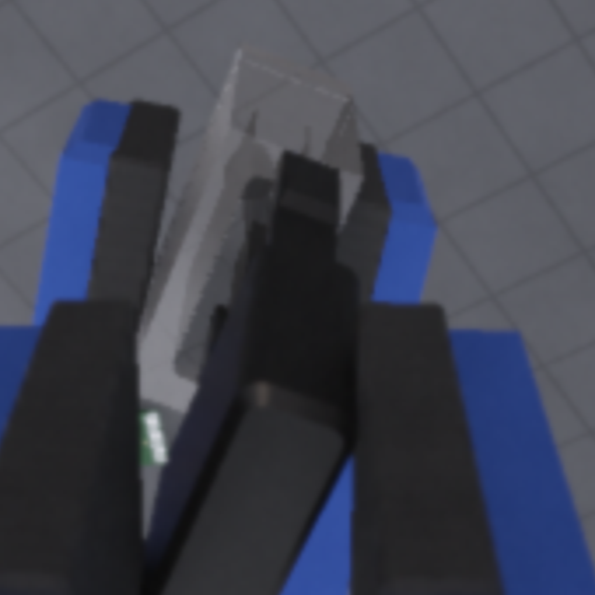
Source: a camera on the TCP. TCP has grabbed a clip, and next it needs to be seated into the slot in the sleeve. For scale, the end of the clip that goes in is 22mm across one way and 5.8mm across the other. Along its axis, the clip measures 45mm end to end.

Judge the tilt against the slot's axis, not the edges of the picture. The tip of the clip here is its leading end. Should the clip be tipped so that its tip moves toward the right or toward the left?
Its tip should move toward the left.
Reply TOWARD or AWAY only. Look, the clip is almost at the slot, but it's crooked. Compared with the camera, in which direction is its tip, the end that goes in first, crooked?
TOWARD
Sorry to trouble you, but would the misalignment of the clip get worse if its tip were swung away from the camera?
No
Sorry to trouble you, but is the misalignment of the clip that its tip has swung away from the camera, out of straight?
No
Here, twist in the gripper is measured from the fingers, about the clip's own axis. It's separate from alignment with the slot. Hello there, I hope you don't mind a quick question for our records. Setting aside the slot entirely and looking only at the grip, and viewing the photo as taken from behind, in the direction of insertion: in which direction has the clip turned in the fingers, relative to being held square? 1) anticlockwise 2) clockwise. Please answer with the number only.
2
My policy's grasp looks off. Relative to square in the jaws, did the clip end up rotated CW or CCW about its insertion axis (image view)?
CW
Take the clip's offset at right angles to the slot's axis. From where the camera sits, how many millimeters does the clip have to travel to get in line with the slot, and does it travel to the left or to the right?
2.9 mm, to the left
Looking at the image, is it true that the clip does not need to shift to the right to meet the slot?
Yes
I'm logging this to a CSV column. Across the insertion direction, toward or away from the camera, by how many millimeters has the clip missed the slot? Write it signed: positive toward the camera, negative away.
5.7
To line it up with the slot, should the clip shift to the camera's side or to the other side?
the other side
